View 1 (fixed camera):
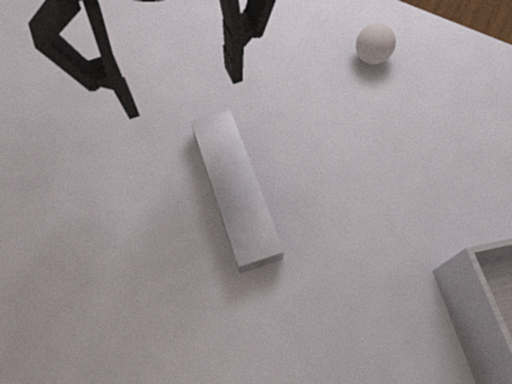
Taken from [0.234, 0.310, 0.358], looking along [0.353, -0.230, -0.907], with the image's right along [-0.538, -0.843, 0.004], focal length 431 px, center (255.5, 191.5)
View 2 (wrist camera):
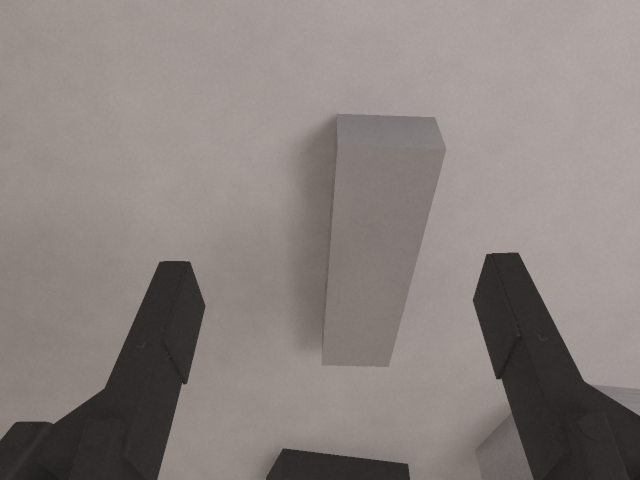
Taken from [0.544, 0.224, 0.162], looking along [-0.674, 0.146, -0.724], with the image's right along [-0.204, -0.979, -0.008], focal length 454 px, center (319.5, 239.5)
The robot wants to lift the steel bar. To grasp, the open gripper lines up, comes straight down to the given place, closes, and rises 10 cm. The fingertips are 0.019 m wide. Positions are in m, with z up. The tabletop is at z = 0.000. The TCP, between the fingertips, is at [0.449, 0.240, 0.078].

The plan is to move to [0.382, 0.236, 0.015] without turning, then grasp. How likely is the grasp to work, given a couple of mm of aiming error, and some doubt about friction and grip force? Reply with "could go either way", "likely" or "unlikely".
could go either way
